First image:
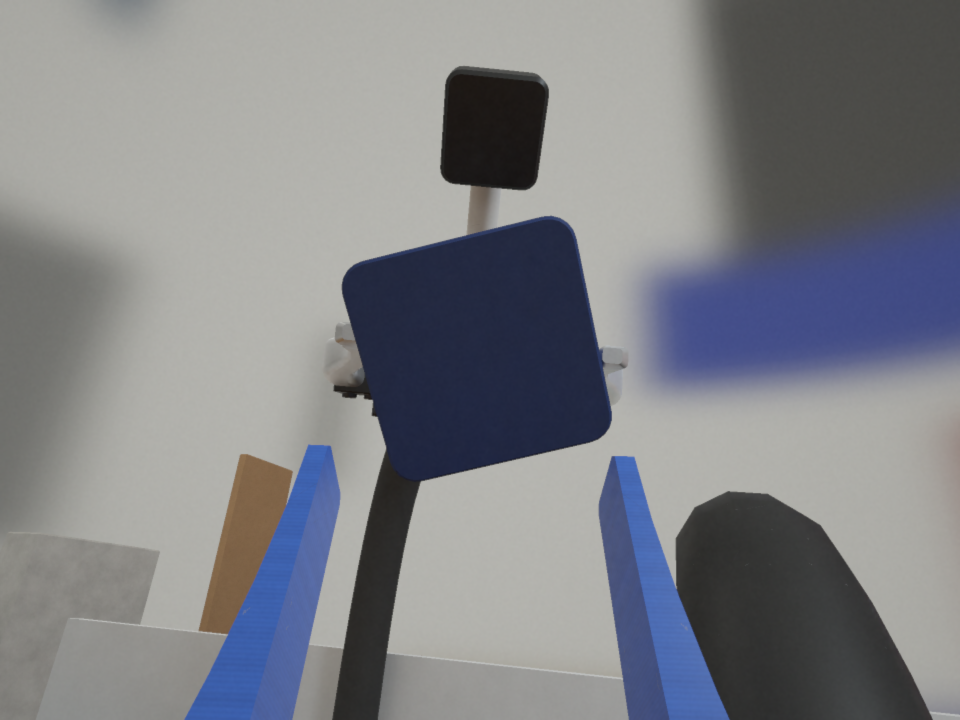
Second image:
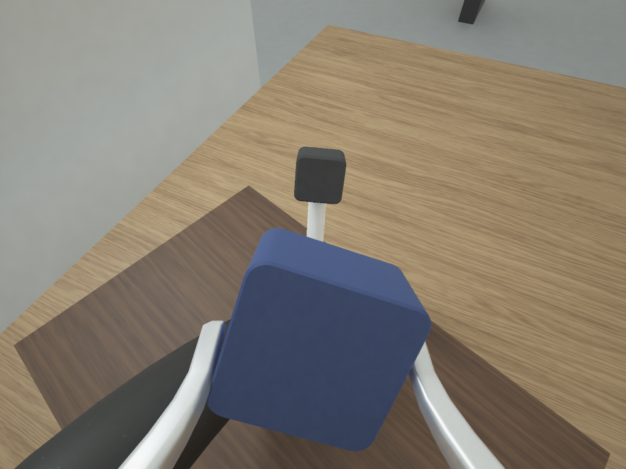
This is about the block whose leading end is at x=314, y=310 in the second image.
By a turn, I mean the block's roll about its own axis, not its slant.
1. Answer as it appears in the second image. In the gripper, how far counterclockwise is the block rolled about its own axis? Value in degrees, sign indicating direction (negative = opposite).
-19
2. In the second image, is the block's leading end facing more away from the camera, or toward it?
away
